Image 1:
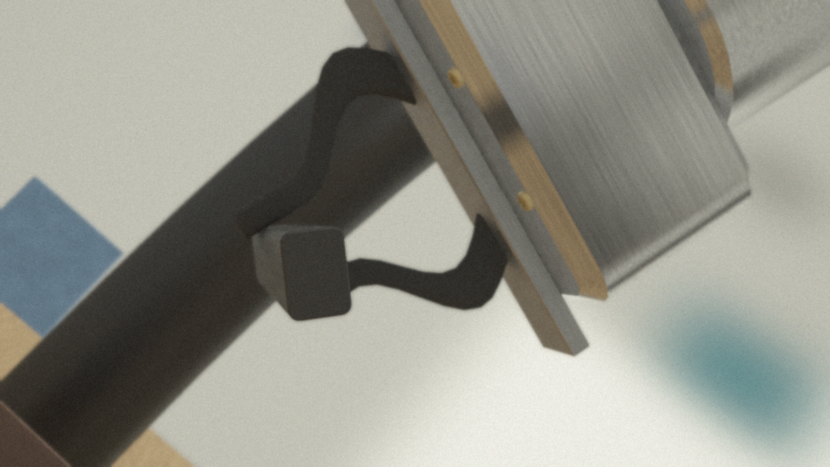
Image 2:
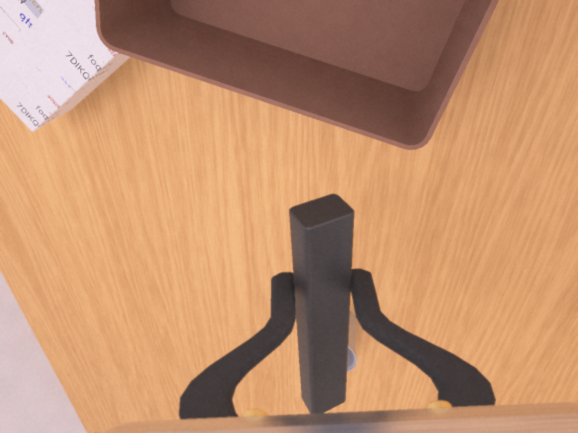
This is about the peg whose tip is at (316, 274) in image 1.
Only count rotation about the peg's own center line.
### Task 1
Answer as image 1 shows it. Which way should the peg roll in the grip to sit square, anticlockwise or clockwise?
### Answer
anticlockwise

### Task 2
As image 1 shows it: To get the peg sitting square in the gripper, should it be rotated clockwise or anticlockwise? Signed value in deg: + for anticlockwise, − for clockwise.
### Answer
24.4

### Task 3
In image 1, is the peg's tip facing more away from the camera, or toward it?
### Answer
toward

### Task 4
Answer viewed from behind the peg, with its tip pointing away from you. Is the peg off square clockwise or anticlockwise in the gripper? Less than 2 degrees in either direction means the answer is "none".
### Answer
anticlockwise
